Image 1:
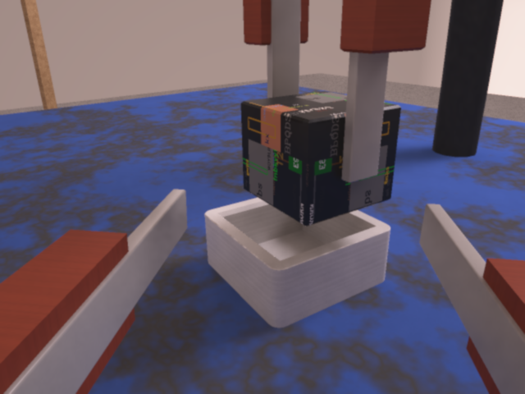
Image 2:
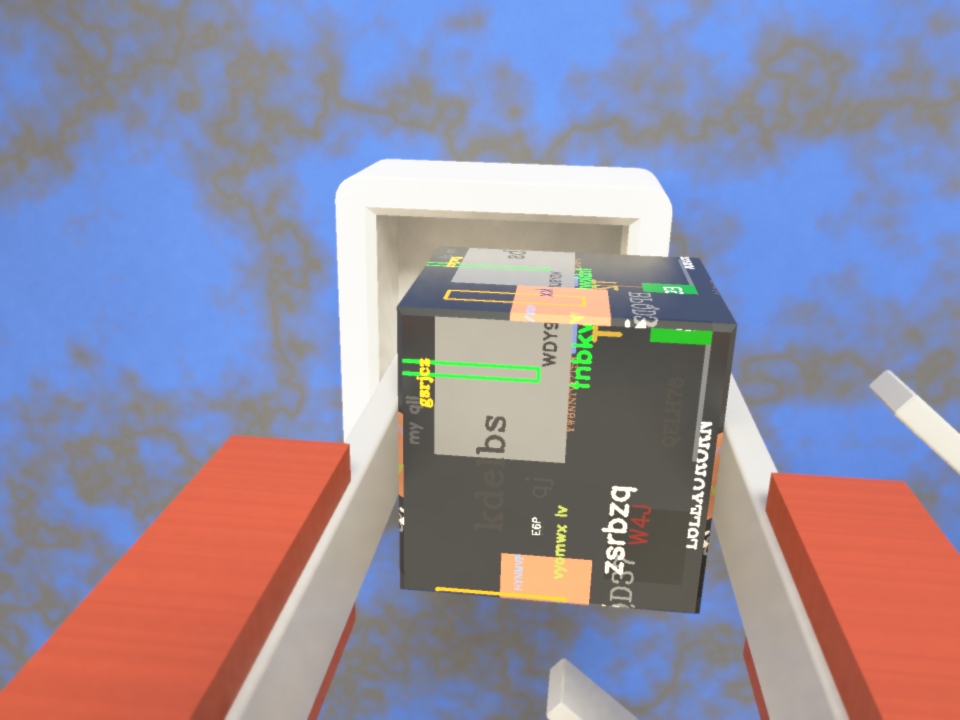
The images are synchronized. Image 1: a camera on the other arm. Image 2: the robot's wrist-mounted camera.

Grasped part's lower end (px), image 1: x=314, y=195
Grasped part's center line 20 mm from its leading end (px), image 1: x=316, y=154
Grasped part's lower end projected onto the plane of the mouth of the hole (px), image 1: x=313, y=229
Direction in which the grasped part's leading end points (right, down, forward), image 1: [0.01, 0.92, 0.39]
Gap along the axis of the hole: 17.9 mm
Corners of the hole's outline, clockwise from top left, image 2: x=373, y=216, x=629, y=227, x=610, y=461, x=378, y=445
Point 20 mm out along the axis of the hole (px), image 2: x=487, y=375
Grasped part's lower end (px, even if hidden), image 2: x=560, y=371
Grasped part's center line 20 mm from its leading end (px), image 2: x=558, y=411
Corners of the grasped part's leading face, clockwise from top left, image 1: x=246, y=190, x=320, y=172, x=387, y=200, x=306, y=226
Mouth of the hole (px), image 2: x=496, y=343
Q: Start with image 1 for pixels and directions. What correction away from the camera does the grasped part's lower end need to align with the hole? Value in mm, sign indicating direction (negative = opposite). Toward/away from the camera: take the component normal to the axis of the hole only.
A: 10.5
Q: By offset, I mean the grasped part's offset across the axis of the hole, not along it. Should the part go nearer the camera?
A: No
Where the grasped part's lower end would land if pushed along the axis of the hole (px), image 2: x=562, y=342
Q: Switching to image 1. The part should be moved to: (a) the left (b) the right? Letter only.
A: a
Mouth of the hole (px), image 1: x=293, y=219
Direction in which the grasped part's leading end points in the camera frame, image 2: [0.11, -0.34, 0.93]
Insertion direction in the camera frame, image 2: [0.11, -0.34, 0.93]
